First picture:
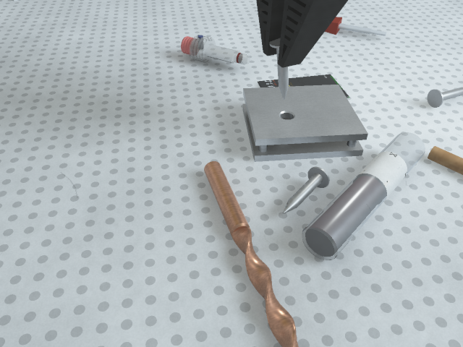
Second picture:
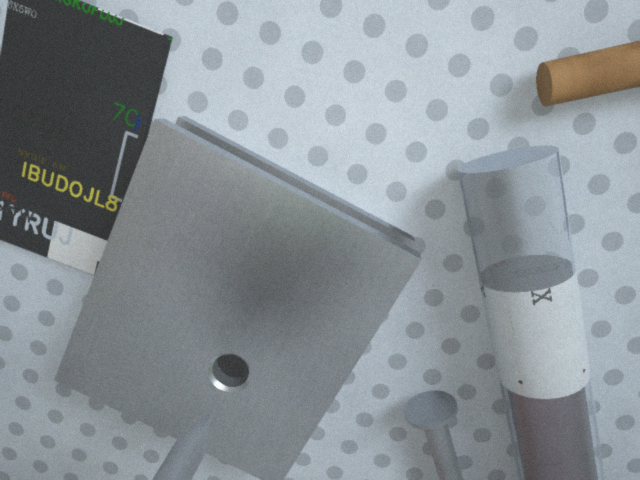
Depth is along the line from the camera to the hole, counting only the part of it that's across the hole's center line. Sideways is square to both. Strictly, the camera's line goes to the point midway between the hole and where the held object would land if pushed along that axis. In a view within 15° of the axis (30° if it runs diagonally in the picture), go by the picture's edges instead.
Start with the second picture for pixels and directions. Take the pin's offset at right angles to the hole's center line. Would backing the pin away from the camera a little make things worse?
Yes

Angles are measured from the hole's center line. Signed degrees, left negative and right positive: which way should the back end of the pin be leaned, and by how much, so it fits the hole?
+3°

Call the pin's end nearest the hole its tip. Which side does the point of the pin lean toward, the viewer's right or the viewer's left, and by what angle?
The viewer's right, 3°

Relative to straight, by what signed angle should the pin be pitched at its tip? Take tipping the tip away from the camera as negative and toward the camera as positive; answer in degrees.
-7°

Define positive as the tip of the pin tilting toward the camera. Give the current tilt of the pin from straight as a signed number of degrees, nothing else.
7
